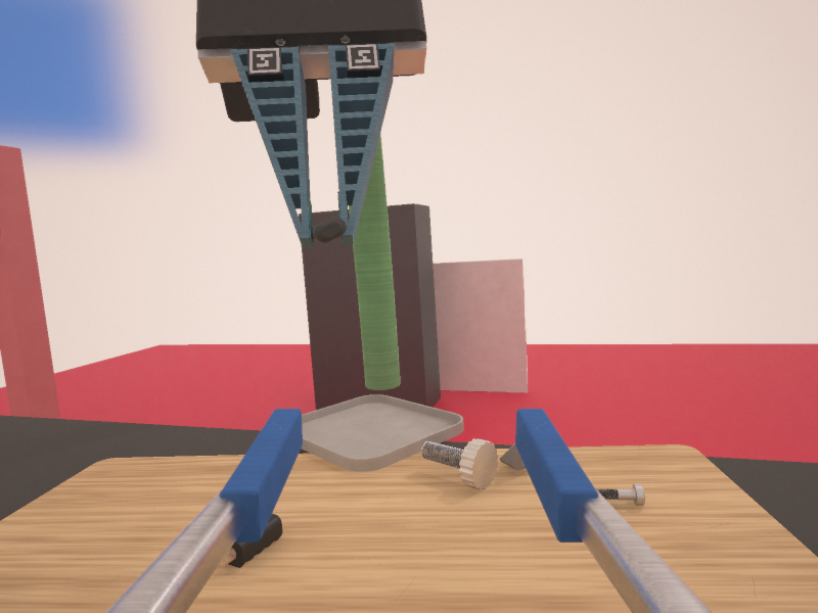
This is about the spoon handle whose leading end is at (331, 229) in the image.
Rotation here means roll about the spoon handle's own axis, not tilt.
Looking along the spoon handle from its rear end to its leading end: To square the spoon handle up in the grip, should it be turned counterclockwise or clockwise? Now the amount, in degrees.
22° counterclockwise
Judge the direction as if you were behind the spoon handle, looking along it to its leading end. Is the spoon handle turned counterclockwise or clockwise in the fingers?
clockwise
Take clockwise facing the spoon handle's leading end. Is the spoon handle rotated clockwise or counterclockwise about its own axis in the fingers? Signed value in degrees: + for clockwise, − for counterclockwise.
-22
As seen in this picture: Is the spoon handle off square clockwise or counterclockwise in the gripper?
counterclockwise
